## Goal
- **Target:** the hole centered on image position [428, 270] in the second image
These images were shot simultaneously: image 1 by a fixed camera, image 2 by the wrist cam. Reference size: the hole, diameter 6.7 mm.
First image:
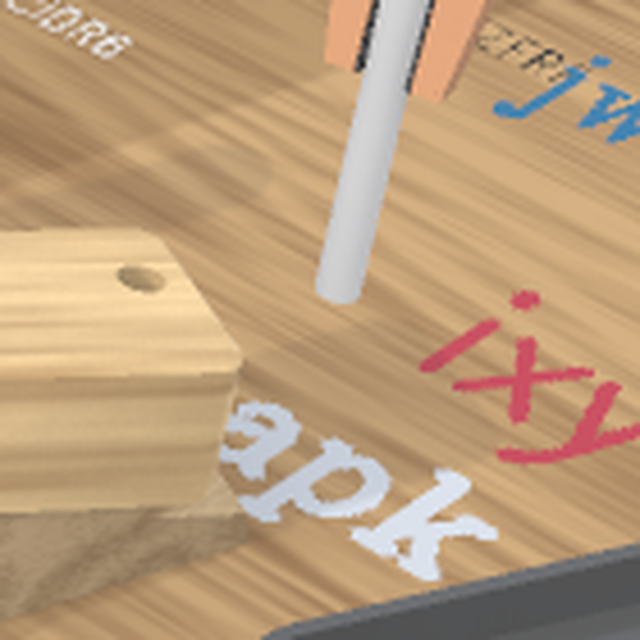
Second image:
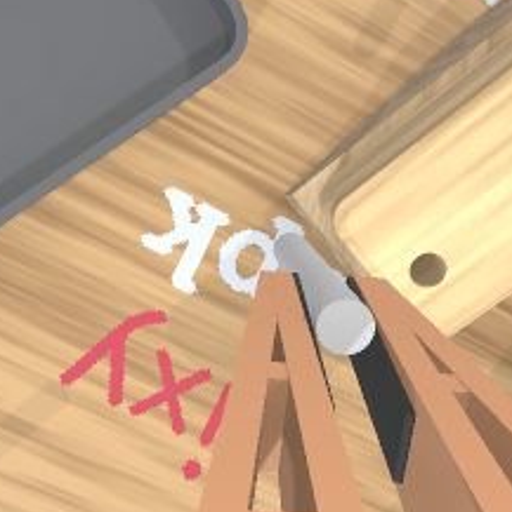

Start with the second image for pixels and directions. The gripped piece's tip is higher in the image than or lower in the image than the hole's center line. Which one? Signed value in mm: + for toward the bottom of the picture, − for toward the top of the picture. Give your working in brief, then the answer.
Leading end at (290, 249), hole at (428, 270)
Gap along the axis ≈ 11.8 mm
Pushed straight in, it lands at (284, 233)
Its miss has a component of 34.8 px toward the top of the picture
Scale that way ≈ 5.27 px/mm
Offset = 34.8 / 5.27 = 6.6 mm
So: -6.6

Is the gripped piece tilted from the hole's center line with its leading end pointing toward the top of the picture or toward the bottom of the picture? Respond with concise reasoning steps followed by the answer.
Leading end at (290, 249)
30 mm back along its center line: (317, 287)
If it were straight, that would be at (314, 308)
The difference has a component of 20.3 px toward the top of the picture
At about 7.46 px/mm, that's 20.3 / 7.46 = 2.7 mm
Its tail end leans asin(2.7 / 30) = 5° that way, so its leading end points toward the bottom of the picture
So: down

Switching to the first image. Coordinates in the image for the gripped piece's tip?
(337, 289)

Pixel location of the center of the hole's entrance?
(141, 278)

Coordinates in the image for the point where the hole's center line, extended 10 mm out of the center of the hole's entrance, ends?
(156, 212)

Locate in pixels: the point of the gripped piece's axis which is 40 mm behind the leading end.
(400, 21)

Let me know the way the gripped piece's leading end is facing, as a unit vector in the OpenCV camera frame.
[-0.20, 0.74, 0.64]

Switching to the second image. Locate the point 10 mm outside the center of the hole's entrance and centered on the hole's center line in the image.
(444, 286)

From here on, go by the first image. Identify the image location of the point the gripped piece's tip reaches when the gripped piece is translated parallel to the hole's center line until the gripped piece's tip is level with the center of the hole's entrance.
(316, 367)

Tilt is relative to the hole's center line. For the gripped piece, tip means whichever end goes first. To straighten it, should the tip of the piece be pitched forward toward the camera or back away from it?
The tip should be pitched forward toward the camera.

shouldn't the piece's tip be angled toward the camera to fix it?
yes

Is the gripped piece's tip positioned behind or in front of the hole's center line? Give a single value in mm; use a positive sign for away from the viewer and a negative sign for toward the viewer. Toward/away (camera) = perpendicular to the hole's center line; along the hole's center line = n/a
-11.6

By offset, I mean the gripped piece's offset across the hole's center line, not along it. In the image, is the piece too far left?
No

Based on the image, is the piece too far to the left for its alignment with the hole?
No
